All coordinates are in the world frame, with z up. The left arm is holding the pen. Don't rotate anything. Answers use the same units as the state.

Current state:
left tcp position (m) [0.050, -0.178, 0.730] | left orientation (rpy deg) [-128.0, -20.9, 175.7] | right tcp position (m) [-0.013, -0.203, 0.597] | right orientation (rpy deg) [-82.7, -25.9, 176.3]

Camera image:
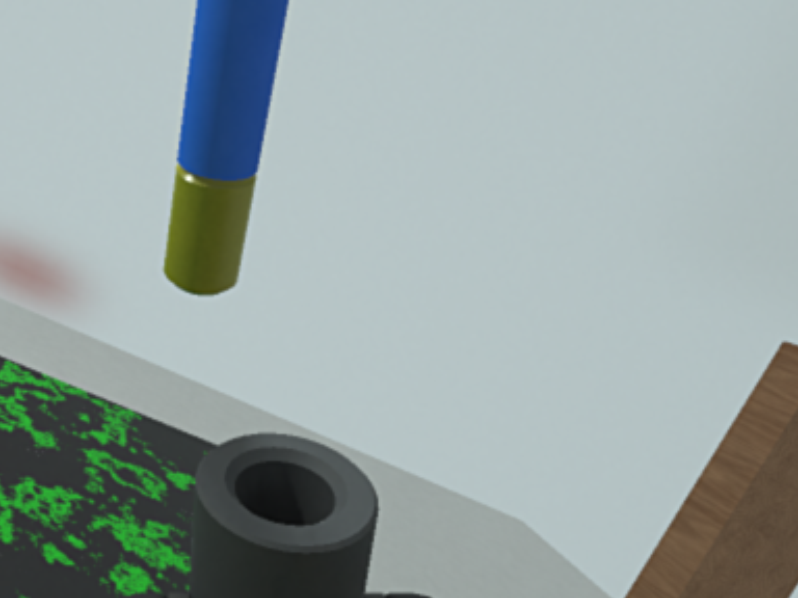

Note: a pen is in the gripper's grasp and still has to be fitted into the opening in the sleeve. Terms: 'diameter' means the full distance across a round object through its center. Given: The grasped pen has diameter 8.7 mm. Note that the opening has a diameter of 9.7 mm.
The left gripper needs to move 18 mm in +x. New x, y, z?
[0.068, -0.178, 0.730]
